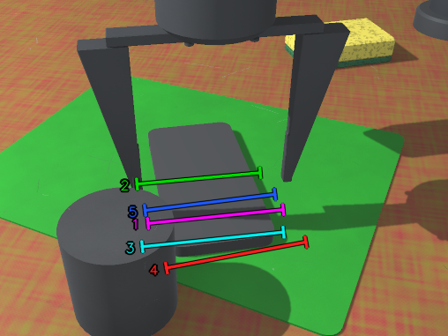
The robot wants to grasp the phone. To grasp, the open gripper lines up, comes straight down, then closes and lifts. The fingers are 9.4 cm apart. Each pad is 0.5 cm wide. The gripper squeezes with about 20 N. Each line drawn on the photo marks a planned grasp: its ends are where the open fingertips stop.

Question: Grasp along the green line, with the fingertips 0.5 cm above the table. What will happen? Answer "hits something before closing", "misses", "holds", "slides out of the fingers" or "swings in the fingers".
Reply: holds
